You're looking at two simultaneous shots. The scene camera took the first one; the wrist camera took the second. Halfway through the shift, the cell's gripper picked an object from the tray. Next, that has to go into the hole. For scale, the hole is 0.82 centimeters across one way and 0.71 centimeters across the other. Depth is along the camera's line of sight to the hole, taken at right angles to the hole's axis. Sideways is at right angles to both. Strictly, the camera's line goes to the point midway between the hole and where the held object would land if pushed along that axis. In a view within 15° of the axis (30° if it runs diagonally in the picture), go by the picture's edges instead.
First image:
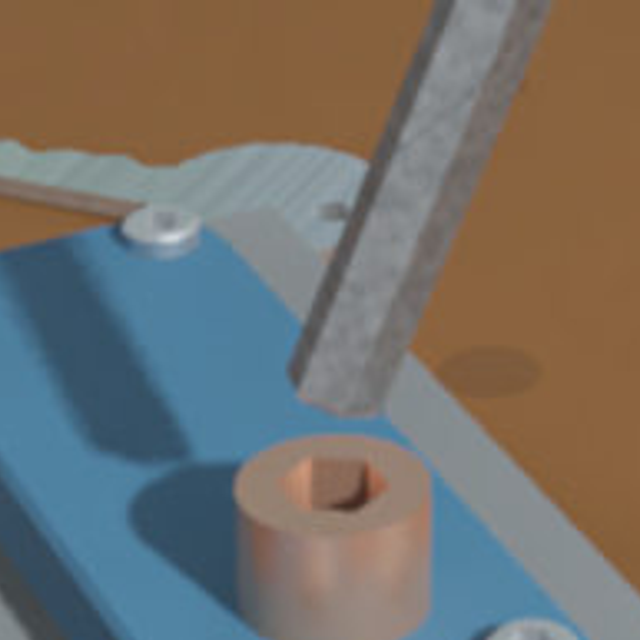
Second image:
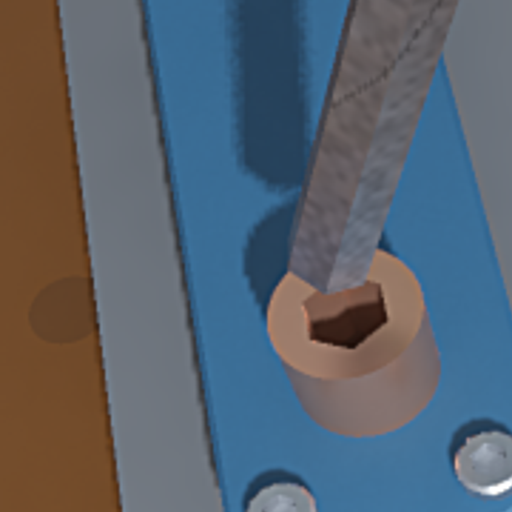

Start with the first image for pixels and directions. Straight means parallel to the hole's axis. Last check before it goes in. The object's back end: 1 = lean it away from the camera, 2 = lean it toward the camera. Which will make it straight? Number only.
2
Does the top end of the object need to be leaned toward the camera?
Yes
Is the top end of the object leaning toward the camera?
No
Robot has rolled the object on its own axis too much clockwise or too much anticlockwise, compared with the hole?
clockwise
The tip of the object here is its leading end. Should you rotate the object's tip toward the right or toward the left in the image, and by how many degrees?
Toward the right, 22.2°
